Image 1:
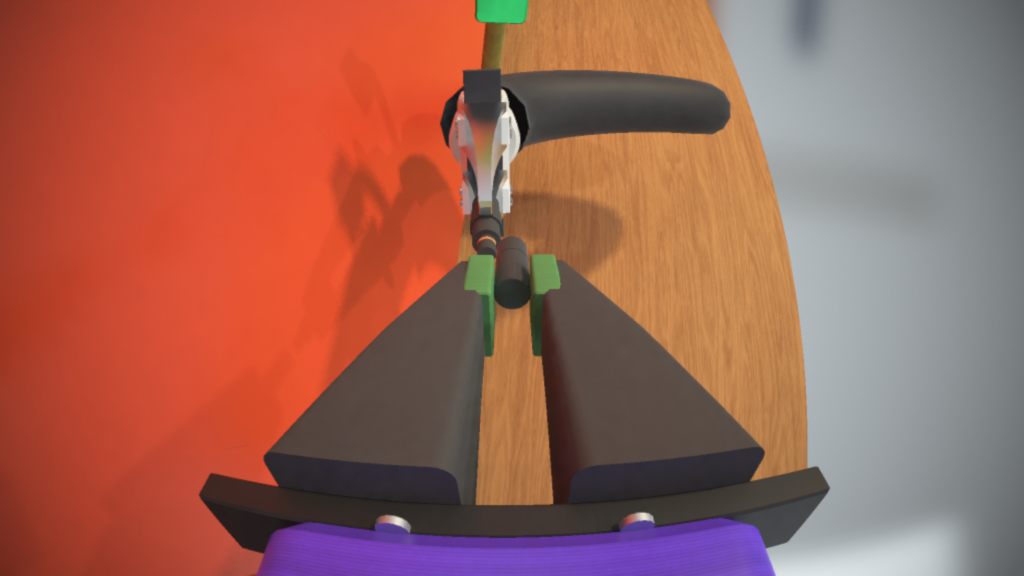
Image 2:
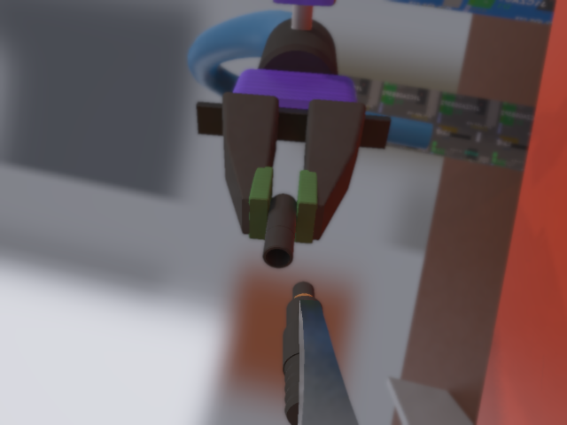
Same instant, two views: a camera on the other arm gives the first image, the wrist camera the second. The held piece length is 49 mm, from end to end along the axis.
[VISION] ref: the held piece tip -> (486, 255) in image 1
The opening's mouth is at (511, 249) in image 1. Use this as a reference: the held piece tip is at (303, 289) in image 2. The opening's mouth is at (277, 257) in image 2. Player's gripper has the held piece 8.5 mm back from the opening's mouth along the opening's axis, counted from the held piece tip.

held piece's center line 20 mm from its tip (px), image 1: (486, 231)
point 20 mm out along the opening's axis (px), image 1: (511, 230)
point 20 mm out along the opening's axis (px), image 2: (273, 300)
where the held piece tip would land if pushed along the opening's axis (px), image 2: (303, 272)
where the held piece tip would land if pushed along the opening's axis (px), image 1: (485, 264)
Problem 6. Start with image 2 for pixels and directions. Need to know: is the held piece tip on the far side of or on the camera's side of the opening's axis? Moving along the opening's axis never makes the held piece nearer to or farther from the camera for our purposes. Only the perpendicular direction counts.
far side
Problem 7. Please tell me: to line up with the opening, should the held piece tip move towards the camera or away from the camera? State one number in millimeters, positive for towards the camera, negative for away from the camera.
5.9
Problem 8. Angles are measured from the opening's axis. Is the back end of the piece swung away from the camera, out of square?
No
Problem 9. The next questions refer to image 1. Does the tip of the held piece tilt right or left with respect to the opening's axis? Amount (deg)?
3.7° right
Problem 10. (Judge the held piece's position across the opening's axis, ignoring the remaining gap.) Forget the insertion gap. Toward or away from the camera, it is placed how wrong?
Too far away from the camera
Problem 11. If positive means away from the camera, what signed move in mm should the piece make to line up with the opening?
-6.5 mm
